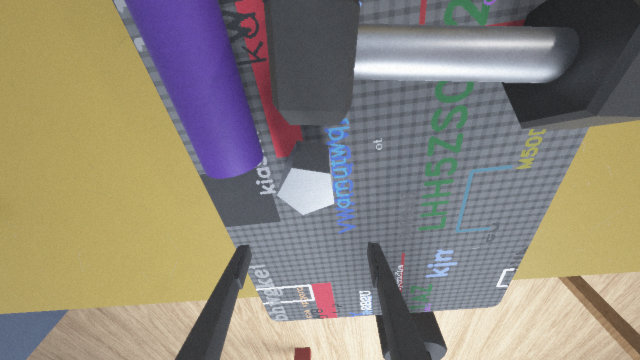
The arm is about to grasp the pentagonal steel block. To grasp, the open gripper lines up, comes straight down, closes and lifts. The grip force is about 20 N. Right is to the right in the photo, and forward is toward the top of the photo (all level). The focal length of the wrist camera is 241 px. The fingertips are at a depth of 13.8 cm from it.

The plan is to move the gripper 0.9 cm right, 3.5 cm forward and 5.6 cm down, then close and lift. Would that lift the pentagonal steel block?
No.

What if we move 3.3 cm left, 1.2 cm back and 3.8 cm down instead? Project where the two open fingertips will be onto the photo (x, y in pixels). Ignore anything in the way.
(221, 218) and (312, 216)
